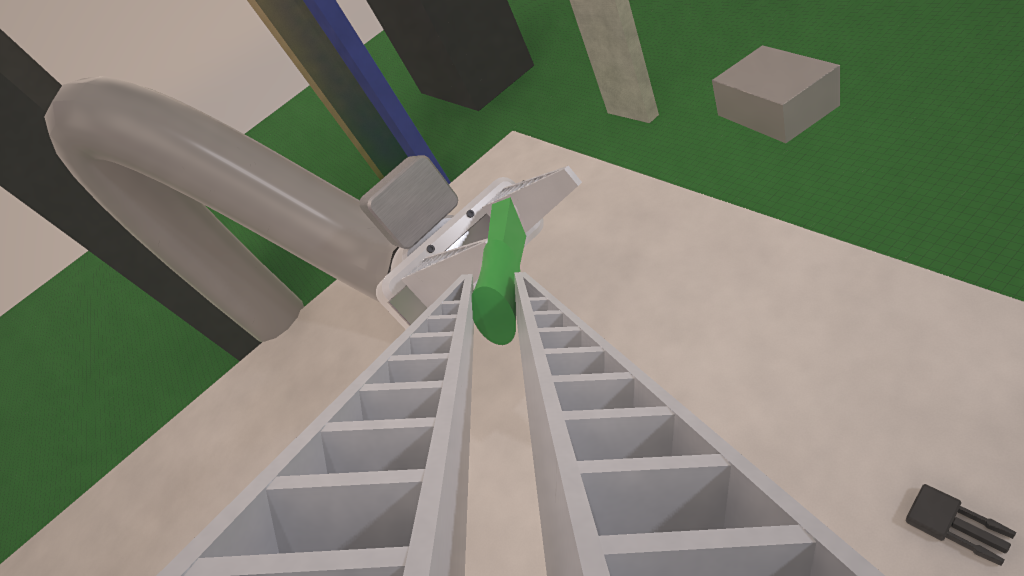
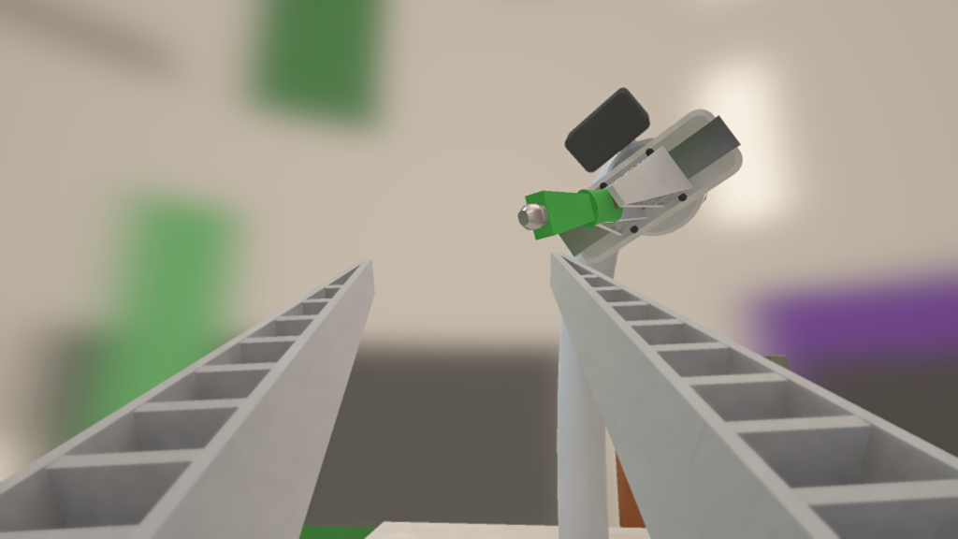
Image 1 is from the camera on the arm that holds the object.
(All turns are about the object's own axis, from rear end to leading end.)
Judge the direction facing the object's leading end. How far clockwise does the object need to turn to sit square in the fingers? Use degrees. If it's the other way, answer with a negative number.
-21
